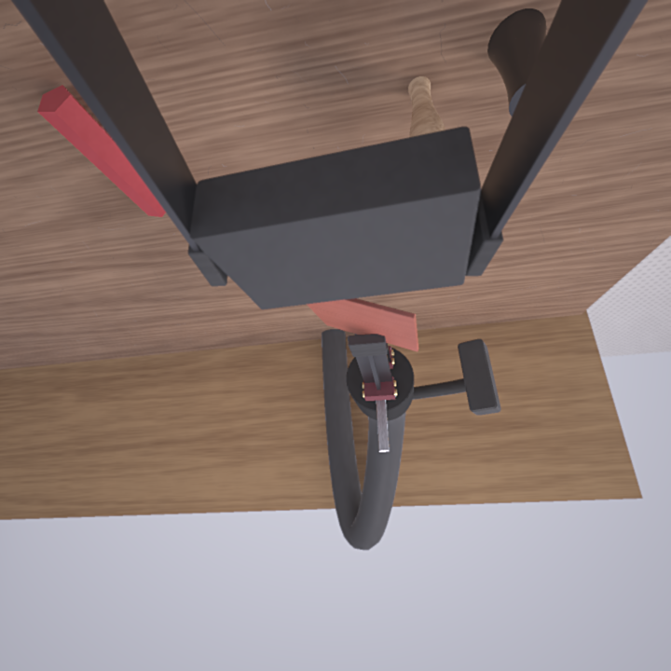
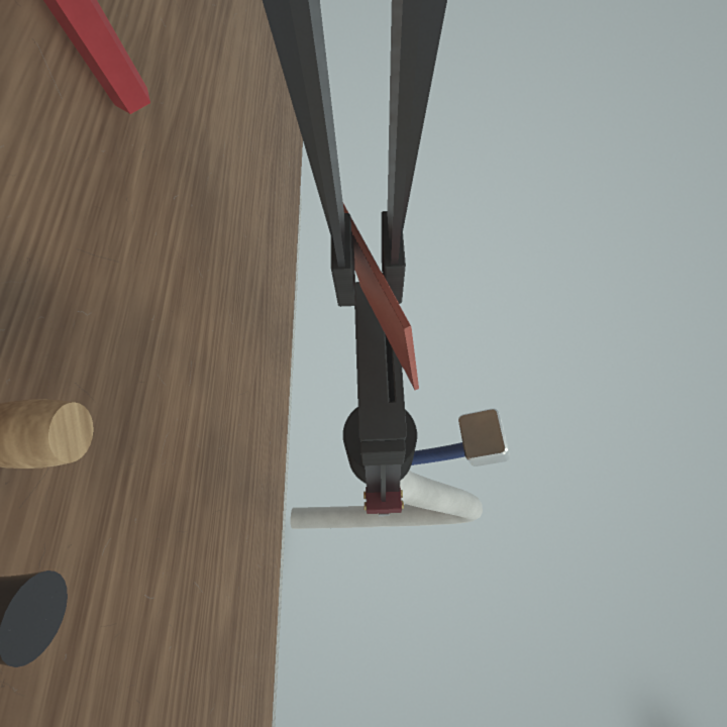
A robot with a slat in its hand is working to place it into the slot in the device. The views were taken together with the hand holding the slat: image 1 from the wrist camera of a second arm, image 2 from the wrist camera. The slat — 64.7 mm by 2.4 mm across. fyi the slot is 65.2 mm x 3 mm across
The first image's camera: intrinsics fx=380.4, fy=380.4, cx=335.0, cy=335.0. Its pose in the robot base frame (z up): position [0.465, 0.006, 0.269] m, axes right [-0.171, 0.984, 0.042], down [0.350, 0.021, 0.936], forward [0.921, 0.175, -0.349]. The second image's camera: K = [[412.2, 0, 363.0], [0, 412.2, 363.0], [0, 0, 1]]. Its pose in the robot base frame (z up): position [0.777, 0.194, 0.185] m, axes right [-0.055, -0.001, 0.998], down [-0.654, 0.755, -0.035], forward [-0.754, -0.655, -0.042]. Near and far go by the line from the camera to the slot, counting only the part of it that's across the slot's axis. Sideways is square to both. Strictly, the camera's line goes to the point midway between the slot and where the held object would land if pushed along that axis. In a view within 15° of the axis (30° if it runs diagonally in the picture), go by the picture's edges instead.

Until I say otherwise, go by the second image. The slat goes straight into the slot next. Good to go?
Not yet. Tilt the slat's tail end 7 degrees to the right, pivoting on its leading end. Roll it 22 degrees clockwise, as seen from its tail end. Move the slat 1 mm further from the camera. Then slide it straight in.
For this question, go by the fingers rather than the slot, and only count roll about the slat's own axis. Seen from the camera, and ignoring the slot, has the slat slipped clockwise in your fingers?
No
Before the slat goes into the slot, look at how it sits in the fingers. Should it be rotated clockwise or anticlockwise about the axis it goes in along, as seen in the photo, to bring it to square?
It should be rotated clockwise.
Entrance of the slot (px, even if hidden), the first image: [341, 287]
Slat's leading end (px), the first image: [348, 298]
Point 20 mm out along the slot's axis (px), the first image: [349, 305]
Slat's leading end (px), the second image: [388, 335]
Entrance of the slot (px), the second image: [388, 342]
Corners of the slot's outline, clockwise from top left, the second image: [382, 289], [387, 289], [394, 401], [389, 401]
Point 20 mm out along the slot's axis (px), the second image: [389, 328]
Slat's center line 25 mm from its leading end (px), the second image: [383, 315]
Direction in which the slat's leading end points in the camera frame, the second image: [0.16, 0.30, 0.94]
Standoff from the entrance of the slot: 13 mm
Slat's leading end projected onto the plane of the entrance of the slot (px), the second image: [388, 344]
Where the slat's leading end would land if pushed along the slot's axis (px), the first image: [342, 286]
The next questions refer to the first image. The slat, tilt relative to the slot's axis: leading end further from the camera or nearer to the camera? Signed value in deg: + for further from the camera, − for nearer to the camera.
-7
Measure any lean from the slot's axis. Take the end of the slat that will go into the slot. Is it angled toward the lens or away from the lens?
Toward the lens
